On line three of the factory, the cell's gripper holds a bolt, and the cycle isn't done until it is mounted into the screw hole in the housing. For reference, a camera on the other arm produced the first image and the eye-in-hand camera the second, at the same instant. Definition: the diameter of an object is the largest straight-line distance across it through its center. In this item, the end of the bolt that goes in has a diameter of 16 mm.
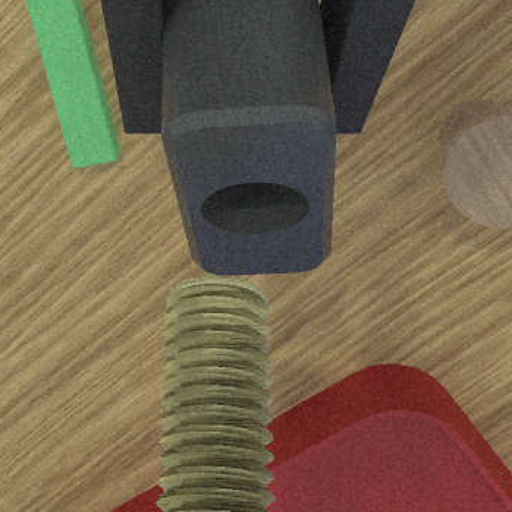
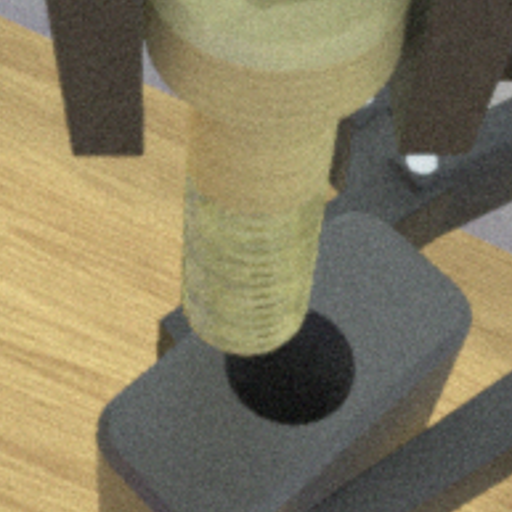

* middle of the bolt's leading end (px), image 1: (217, 295)
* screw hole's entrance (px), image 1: (254, 209)
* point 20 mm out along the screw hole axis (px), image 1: (263, 332)
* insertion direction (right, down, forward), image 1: [0.02, -0.80, 0.61]
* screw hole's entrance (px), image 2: (289, 363)
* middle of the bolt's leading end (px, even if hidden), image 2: (243, 300)
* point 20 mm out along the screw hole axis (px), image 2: (305, 296)
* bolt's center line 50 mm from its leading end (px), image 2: (267, 62)
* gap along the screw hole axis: 12.8 mm
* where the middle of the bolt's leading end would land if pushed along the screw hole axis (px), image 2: (237, 343)
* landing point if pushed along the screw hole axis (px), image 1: (214, 220)
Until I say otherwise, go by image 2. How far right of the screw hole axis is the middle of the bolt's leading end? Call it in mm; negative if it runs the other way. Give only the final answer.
-7.2
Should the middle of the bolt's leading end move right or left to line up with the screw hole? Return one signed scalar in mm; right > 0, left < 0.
7.2
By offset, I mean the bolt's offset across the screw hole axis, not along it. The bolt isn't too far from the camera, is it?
Yes, it is.
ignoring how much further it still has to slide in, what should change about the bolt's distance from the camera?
make it closer
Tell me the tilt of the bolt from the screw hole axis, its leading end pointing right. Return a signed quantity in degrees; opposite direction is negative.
2
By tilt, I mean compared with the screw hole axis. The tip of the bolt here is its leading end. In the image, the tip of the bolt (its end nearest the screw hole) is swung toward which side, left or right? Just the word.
right
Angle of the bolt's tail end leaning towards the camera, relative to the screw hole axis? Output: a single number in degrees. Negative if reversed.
-2
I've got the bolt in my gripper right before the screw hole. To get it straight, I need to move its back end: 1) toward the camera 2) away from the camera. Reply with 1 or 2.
1
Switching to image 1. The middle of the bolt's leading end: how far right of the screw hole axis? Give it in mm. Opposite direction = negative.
-6.5
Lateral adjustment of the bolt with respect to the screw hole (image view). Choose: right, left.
Right
